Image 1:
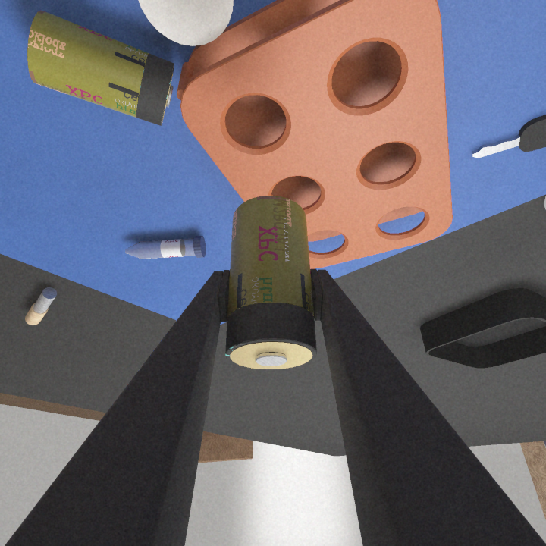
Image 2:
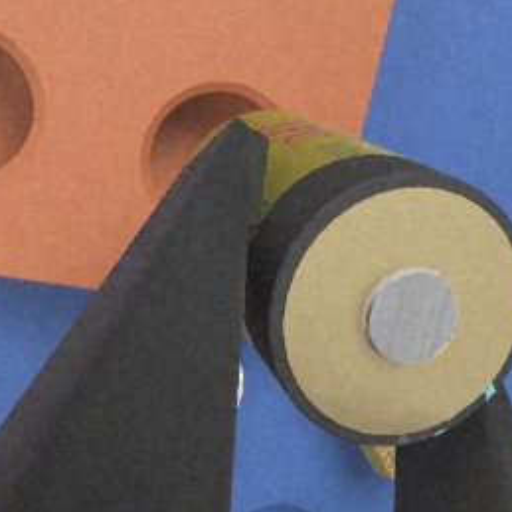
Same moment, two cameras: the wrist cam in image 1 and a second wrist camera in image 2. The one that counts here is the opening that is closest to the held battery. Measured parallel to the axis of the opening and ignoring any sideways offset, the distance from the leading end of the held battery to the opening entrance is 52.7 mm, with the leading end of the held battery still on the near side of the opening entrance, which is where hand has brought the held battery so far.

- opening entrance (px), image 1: [255, 126]
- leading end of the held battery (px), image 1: [269, 220]
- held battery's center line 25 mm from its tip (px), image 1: [270, 281]
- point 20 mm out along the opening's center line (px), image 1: [255, 158]
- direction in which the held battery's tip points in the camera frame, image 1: [-0.01, -0.85, 0.52]
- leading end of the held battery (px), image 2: [267, 202]
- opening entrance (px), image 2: [220, 161]
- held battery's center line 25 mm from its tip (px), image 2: [323, 246]
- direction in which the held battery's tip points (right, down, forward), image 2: [-0.34, -0.20, 0.92]
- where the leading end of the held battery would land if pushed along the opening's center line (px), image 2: [197, 146]
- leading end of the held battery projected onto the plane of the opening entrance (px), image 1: [268, 125]
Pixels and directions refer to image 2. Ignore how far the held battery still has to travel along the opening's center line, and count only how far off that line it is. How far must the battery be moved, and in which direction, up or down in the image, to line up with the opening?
3.2 mm down
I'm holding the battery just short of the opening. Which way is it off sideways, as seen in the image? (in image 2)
Left.
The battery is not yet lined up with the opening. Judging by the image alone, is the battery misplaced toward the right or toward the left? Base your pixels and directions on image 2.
Toward the left
